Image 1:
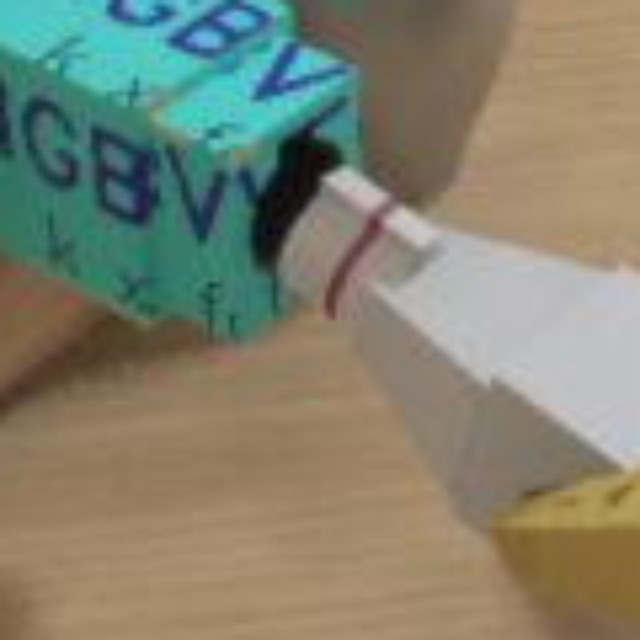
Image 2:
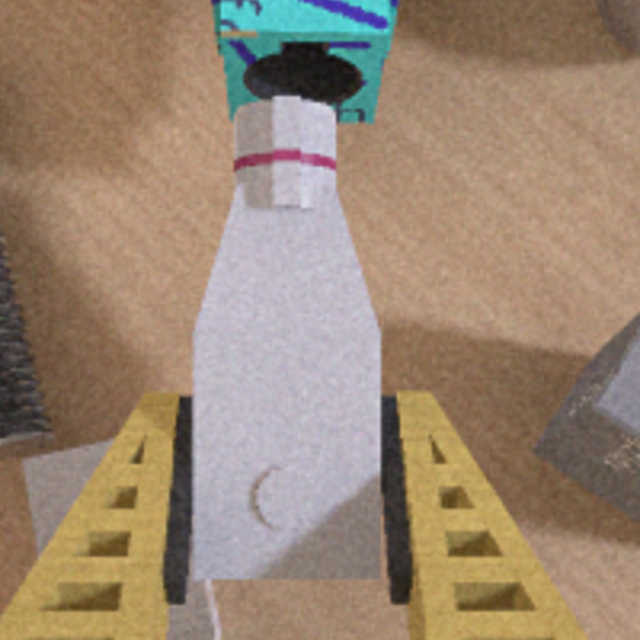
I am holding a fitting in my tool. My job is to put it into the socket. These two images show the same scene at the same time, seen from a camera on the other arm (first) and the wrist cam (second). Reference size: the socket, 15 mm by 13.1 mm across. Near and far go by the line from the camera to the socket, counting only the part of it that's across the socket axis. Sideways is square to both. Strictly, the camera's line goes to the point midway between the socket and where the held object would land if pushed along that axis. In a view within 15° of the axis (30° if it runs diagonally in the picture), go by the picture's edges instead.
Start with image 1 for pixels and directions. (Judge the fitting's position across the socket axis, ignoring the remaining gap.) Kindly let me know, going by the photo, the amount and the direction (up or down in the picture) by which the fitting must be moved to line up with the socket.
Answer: Up, 1.1 mm
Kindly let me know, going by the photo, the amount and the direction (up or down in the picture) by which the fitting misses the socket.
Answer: Down, 1.1 mm
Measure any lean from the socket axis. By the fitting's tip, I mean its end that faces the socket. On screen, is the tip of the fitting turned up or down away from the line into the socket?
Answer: up
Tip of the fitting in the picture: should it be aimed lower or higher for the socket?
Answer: lower
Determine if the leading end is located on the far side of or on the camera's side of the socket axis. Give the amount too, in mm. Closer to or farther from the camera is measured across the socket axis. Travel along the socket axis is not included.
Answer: 1.7 mm to the camera's side
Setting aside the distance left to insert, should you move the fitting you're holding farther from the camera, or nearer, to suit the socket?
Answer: Farther
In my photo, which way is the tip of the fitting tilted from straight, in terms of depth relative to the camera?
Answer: Toward the camera
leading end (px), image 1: (317,230)
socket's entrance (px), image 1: (298,207)
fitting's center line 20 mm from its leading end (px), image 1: (482,348)
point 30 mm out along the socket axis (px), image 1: (549,331)
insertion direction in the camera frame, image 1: [-0.78, -0.32, 0.54]
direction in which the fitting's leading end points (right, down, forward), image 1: [-0.78, -0.50, 0.39]
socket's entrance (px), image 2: (303,80)
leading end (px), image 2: (285,111)
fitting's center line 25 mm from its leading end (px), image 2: (285,325)
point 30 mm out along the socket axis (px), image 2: (297,326)
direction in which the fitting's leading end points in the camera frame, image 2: [0.00, -1.00, -0.01]
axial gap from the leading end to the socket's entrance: 4.1 mm
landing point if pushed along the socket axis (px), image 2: (285,78)
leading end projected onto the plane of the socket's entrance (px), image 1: (284,213)
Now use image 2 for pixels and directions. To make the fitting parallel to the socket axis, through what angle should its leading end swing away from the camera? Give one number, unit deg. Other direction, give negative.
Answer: +14
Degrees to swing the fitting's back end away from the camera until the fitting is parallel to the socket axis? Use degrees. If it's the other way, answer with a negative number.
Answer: -14
